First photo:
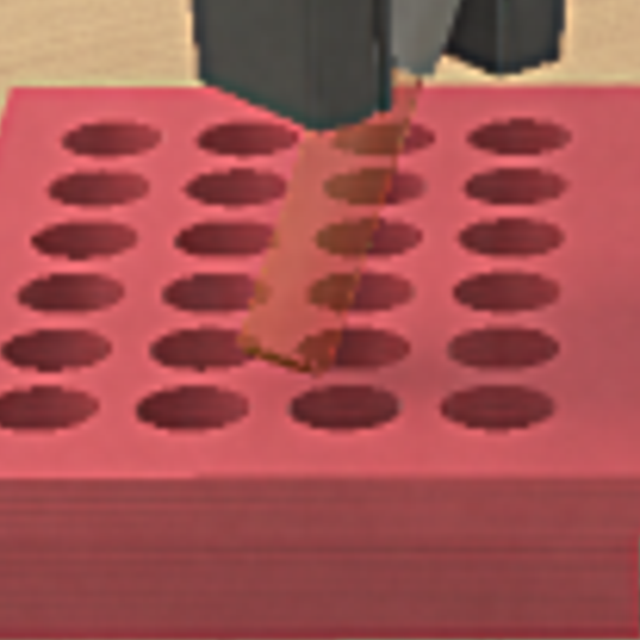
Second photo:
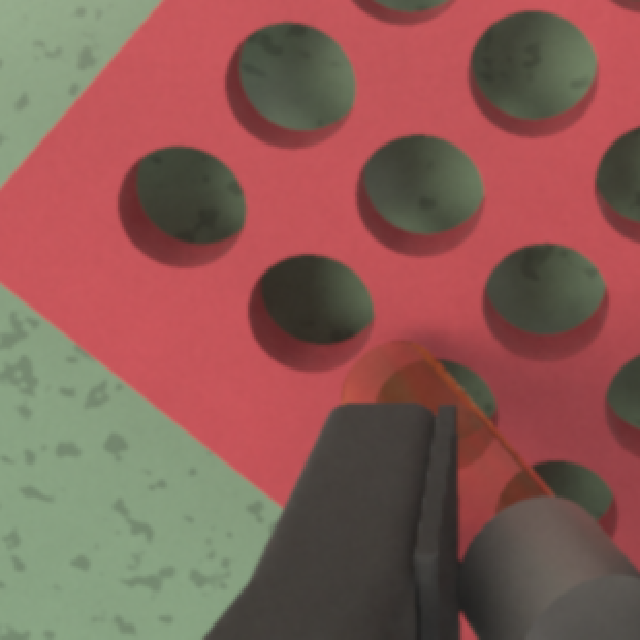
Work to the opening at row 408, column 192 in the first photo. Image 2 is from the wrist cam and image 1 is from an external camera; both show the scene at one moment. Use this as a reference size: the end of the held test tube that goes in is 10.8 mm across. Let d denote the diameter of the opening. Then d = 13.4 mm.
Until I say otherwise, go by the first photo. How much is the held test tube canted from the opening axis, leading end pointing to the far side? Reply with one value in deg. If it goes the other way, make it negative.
-14

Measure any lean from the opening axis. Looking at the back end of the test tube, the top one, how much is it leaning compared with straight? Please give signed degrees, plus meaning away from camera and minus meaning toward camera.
+14°

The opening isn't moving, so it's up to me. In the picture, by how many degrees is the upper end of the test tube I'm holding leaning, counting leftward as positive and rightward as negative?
-20°

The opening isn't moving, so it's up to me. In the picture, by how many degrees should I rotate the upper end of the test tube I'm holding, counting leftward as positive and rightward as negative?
20°

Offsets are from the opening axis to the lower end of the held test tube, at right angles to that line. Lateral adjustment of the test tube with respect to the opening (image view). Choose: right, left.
Left

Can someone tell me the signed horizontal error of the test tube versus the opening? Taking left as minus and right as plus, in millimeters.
+10 mm

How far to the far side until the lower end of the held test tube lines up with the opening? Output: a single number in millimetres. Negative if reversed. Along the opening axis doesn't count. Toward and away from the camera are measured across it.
-1

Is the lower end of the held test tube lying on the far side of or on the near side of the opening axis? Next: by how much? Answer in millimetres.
Far side, 1 mm
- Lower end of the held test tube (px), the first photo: [282, 361]
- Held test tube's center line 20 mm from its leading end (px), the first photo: [335, 195]
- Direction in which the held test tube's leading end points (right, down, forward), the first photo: [-0.31, 0.94, 0.14]
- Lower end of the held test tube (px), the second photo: [389, 386]
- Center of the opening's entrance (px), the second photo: [311, 313]
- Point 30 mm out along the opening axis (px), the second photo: [256, 448]
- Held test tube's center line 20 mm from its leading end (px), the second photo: [458, 476]
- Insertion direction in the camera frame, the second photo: [0.00, -0.22, 0.98]
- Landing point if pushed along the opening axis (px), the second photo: [394, 365]
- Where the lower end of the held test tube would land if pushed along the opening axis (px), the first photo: [283, 402]
